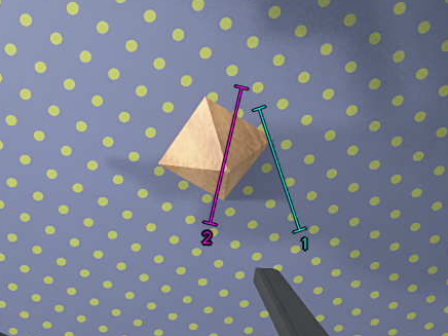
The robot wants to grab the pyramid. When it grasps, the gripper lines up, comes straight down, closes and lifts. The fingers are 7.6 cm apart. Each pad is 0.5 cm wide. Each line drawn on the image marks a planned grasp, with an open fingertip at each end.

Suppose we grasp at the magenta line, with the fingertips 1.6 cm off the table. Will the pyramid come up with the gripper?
No
